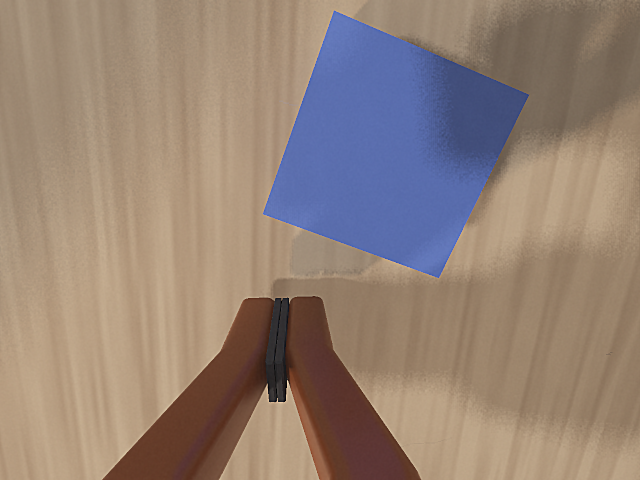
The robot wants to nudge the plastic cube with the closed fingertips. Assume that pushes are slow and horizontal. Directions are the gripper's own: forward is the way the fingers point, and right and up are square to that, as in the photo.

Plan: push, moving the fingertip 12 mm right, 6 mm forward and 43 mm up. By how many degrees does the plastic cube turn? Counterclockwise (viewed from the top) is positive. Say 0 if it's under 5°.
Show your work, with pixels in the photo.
The push goes from [283, 315] to [320, 155].
In the photo, it goes mostly up.
The center of mass is at [376, 149]. Projected to the push's height, it's at [372, 147].
The push's line passes left of the center of mass.
Pushing up, left of the center of mass, turns it clockwise.
Answer: -15

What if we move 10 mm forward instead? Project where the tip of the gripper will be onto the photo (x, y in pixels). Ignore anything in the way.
[285, 296]
